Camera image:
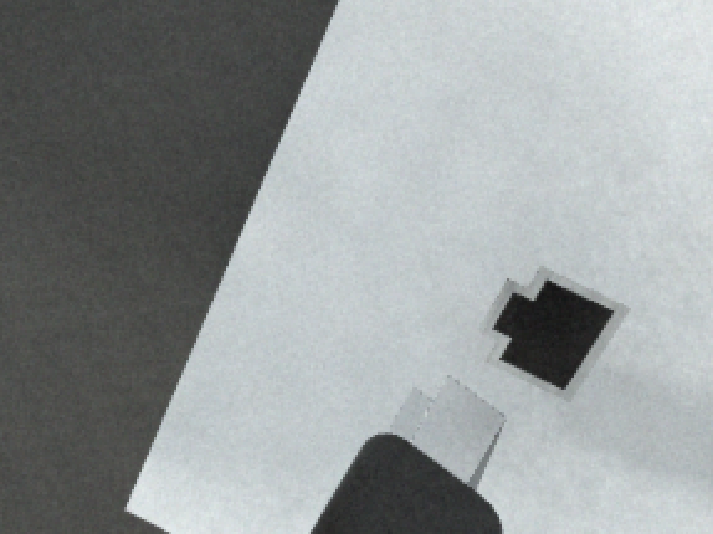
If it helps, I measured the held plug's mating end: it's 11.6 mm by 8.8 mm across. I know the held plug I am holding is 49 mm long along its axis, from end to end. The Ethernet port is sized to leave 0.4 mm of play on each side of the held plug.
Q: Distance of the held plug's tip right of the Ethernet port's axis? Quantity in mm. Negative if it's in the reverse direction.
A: -8.4
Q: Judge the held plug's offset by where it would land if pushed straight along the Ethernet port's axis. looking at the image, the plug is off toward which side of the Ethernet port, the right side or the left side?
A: the left side
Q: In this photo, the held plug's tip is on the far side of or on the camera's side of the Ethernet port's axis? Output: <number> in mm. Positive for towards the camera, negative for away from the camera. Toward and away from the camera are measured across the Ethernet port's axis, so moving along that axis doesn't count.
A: -5.3
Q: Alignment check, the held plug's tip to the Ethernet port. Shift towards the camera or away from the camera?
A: towards
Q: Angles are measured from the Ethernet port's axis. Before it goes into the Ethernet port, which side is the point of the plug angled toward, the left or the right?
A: It's angled toward the right.
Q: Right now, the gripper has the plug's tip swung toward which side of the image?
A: Right
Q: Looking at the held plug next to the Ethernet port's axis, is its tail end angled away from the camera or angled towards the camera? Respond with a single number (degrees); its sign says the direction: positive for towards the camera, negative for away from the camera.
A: 15
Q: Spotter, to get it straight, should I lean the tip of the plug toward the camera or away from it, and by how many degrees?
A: Toward the camera, 15°
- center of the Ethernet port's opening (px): (555, 335)
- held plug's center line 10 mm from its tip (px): (418, 507)
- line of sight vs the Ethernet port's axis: 45 degrees
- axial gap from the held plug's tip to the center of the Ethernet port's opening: 10.6 mm
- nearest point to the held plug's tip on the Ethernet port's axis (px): (545, 423)
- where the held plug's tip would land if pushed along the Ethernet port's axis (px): (468, 353)
